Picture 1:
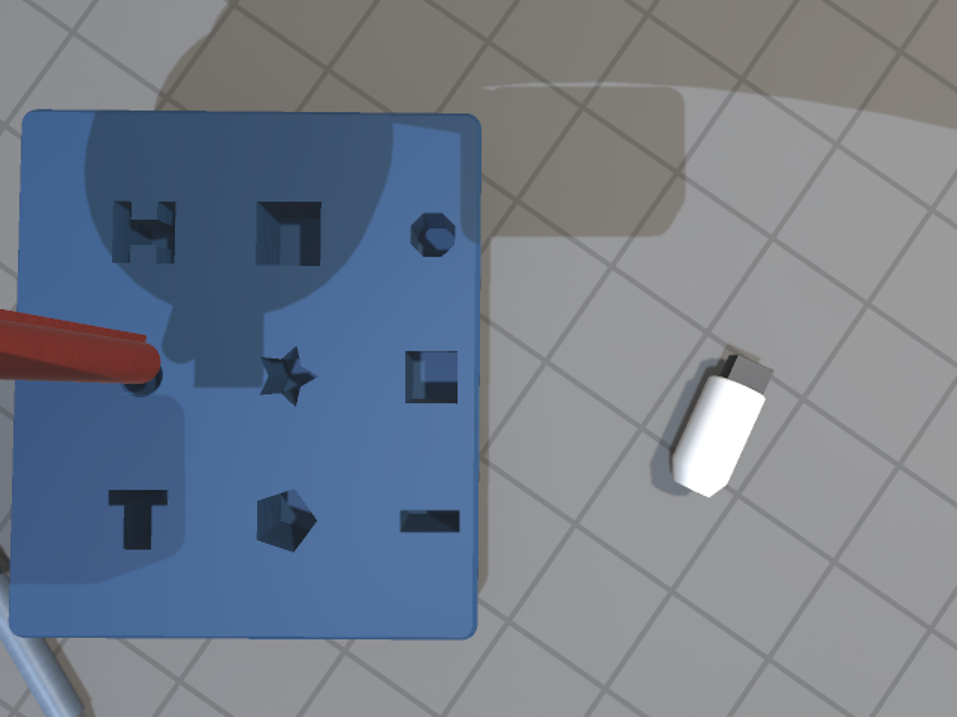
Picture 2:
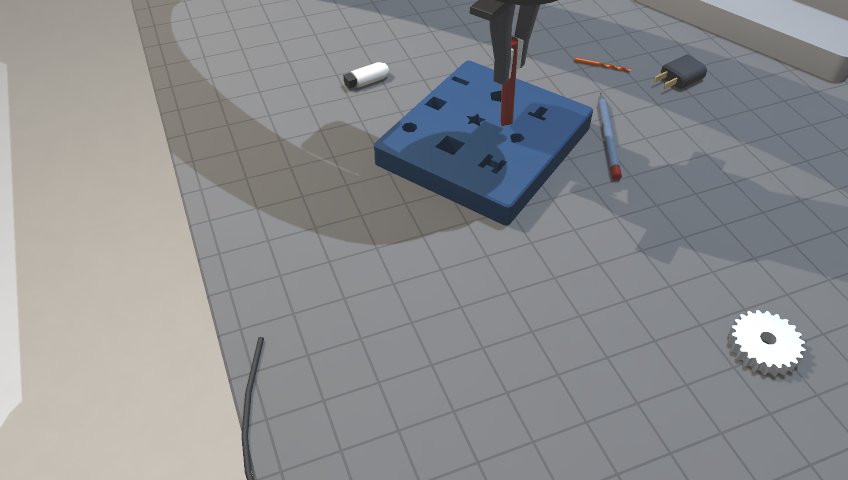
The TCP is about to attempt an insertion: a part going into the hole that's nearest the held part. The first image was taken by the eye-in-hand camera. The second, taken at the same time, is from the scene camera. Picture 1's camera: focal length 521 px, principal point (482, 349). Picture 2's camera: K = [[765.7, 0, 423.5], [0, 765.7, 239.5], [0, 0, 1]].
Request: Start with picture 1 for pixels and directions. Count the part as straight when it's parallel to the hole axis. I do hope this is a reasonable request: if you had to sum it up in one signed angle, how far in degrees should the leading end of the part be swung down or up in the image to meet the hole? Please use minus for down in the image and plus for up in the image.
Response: +4°
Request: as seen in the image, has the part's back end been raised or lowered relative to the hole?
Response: it's been raised.
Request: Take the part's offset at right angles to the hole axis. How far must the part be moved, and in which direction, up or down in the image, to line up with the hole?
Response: 3.3 mm down
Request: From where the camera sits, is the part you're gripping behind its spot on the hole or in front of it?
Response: In front
